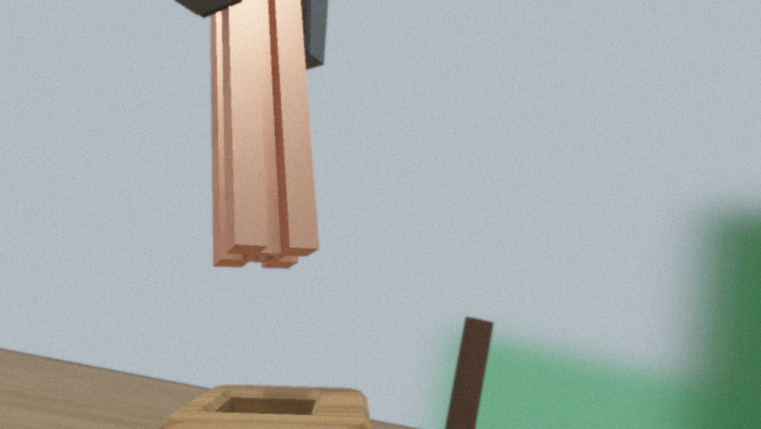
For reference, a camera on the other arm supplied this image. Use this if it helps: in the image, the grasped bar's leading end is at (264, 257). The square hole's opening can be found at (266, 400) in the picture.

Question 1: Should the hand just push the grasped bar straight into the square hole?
No. Swing the grasped bar's tail end 5° to the right and 10° nearer to the camera, pivoting on its tip. Twist it 29° clockwise, as seen from its tail end. Move the grasped bar 0.20 cm to the right and 0.69 cm nearer to the camera. Then push it straight in.
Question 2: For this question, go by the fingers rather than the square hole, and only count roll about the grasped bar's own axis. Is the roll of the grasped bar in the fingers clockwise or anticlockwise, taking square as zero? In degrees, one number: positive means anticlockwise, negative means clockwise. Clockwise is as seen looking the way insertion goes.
-29
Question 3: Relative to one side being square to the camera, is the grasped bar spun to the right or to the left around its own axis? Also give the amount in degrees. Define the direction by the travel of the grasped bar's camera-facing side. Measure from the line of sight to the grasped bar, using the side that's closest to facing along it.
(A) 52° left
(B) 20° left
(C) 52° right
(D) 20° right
D
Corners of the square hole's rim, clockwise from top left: (206, 410), (232, 390), (316, 392), (309, 413)
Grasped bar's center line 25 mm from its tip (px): (260, 163)
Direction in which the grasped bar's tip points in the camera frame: [0.09, 0.96, -0.28]
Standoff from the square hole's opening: 3.21 cm
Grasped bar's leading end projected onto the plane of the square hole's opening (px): (258, 394)
